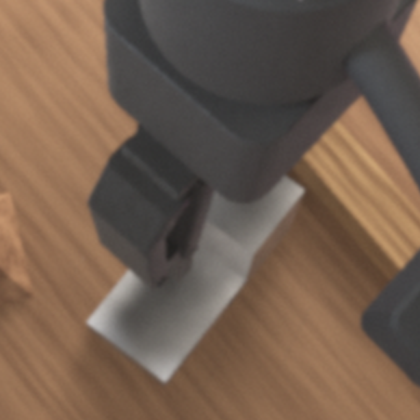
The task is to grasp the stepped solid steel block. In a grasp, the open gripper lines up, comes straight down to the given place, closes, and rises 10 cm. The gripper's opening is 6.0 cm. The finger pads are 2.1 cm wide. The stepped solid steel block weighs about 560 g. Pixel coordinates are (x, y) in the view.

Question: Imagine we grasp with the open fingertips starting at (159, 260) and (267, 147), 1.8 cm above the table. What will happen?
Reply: It's held firmly, and lifts cleanly.
